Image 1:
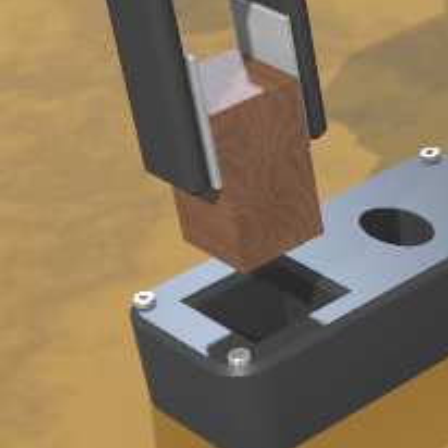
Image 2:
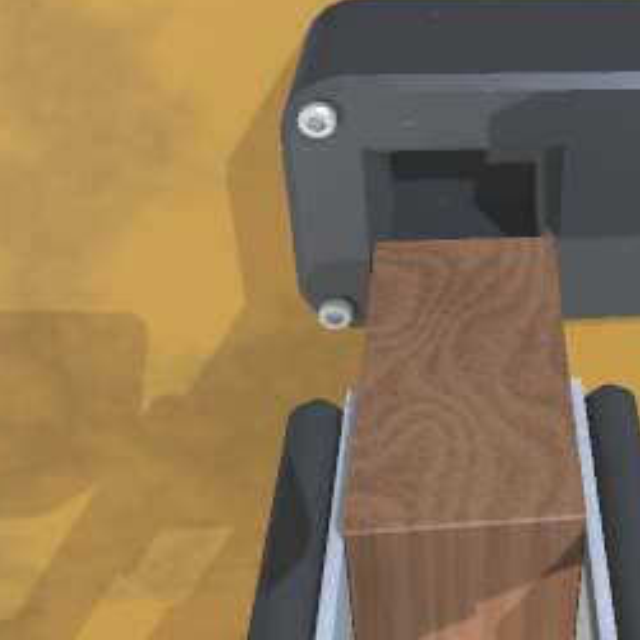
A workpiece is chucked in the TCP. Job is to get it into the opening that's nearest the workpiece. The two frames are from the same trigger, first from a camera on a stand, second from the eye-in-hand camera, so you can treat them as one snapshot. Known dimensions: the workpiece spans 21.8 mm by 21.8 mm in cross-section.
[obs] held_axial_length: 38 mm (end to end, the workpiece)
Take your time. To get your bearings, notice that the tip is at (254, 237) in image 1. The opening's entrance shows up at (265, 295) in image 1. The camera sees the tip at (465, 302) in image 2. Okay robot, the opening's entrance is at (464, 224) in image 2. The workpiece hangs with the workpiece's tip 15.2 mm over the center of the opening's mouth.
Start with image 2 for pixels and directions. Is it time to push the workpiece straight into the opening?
Yes. It's lined up and straight, so guide it straight in.
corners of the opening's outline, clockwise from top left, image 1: (191, 299), (275, 256), (340, 291), (255, 337)
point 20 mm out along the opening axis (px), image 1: (250, 218)
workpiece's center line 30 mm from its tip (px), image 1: (230, 115)
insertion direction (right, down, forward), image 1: [0.04, 0.80, 0.59]
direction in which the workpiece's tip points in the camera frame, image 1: [0.04, 0.80, 0.59]
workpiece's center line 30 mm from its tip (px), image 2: (466, 517)
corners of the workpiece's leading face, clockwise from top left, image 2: (375, 240), (552, 234), (545, 357), (383, 365)
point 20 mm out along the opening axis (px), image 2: (465, 330)
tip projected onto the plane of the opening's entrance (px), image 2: (464, 224)
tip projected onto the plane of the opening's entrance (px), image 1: (265, 295)
